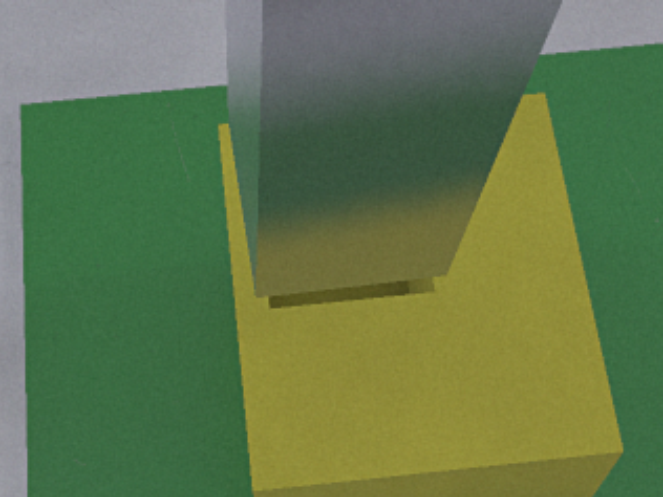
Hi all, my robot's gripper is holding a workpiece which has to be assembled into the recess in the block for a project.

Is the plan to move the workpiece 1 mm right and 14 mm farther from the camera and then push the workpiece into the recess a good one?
No. Tilt the workpiece's upper end 5 degrees left and 6 degrees farther from the camera, pivoting on its tip. Roll it 3 degrees clockwise, as seen from its upper end. Then make that move, and slide it straight in.
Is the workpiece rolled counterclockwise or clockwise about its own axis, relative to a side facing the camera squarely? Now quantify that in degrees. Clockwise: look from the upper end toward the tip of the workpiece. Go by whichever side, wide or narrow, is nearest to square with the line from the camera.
Counterclockwise, 18 degrees
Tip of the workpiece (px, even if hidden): (336, 201)
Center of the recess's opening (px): (342, 229)
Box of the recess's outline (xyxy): [254, 153, 435, 308]
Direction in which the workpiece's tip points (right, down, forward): [-0.07, 0.23, 0.97]
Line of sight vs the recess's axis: 34 degrees
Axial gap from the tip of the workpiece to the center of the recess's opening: 28 mm
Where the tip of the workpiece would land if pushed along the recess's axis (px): (335, 296)
